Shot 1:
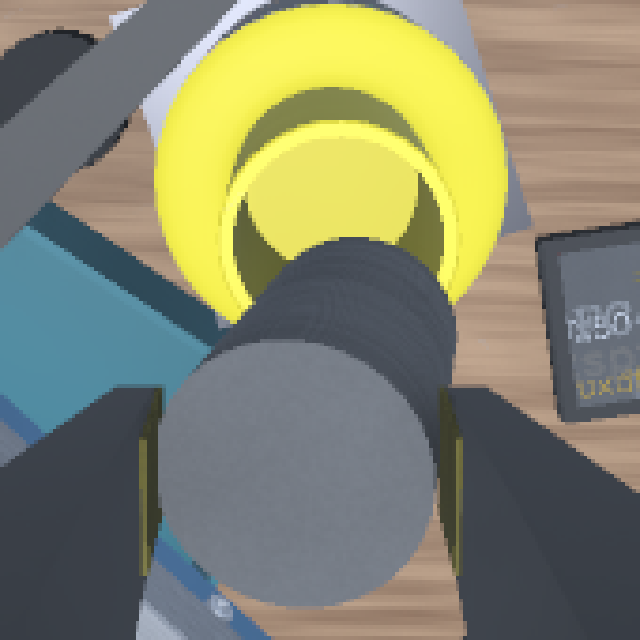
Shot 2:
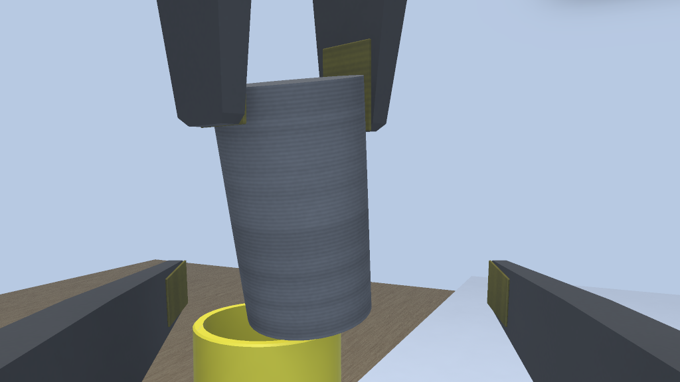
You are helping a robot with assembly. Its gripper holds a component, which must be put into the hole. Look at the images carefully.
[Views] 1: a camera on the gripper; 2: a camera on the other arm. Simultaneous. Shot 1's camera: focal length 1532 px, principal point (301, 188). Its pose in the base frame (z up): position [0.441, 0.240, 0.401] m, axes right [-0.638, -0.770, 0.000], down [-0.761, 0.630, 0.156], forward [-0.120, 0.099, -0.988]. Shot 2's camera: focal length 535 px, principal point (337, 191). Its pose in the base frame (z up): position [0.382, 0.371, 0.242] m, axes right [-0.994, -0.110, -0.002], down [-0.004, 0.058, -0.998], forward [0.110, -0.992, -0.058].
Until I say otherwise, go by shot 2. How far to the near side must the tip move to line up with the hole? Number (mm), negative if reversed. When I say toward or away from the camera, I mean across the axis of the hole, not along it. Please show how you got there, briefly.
Tip at (309, 309), hole at (268, 319)
Gap along the axis ≈ 4.0 mm
Pushed straight in, it lands at (310, 328)
Its miss has a component of 10.3 px to the near side
Scale that way ≈ 1.46 px/mm
Offset = 10.3 / 1.46 = 7.1 mm
So: -7.1

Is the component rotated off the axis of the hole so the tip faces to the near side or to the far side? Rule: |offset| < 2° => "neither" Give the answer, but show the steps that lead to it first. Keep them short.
If it were straight, the component would be seen about 74° from end-on
It's seen about 65° from end-on
Its back end leans 74 - 65 = 9° to the near side, so its tip points to the far side
So: far side

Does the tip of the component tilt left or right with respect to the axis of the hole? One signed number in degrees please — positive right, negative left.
5

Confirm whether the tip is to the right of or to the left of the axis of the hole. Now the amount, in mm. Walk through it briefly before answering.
Tip at (309, 309), hole at (268, 319)
Gap along the axis ≈ 4.0 mm
Pushed straight in, it lands at (310, 328)
Its miss has a component of 41.8 px right
Scale that way ≈ 4.82 px/mm
Offset = 41.8 / 4.82 = 8.7 mm
So: right, 8.7 mm
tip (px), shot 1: (358, 332)
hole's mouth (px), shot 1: (338, 241)
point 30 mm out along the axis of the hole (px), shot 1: (345, 294)
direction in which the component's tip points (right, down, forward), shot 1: [0.18, -0.22, 0.96]
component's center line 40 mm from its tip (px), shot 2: (289, 110)
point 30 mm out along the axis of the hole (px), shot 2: (266, 179)
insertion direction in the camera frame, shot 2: [0.00, 1.00, 0.06]
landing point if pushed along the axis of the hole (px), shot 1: (356, 324)

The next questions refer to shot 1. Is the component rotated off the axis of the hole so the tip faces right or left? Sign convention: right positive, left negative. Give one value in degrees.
10

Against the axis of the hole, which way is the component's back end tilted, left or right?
left
